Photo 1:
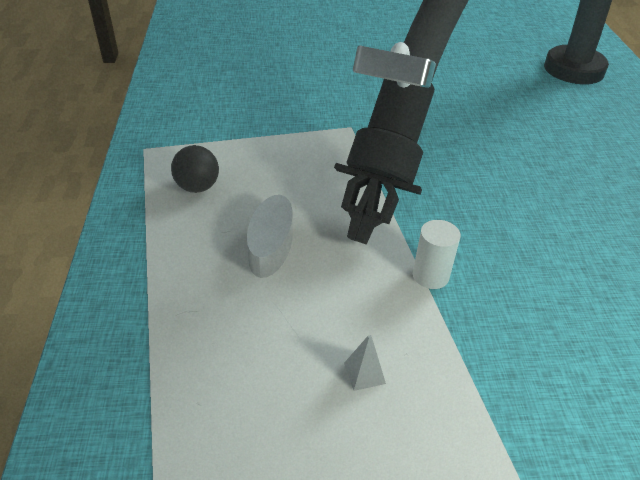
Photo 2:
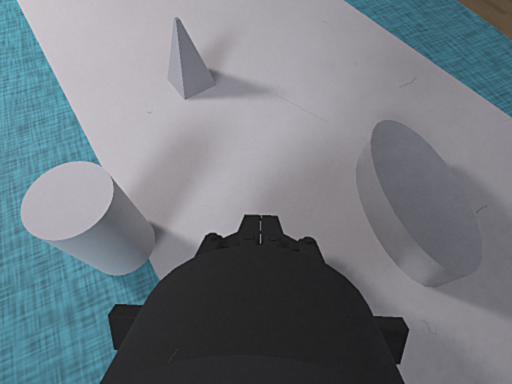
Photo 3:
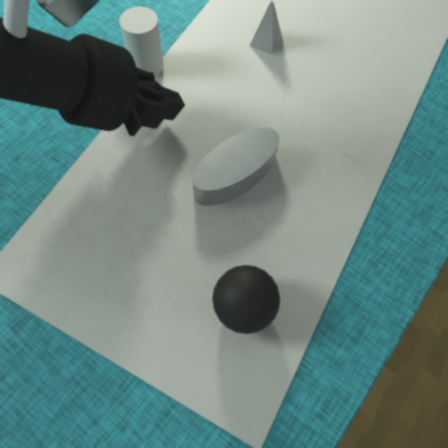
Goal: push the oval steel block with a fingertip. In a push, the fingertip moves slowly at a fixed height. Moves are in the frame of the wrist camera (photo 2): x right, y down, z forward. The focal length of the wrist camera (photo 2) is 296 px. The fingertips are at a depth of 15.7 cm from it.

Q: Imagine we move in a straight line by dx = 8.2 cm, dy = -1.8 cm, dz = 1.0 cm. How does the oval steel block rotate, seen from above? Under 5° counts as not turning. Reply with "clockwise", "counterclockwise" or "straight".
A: straight

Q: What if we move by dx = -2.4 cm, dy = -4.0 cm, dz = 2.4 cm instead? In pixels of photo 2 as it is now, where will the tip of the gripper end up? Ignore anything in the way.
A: (220, 162)
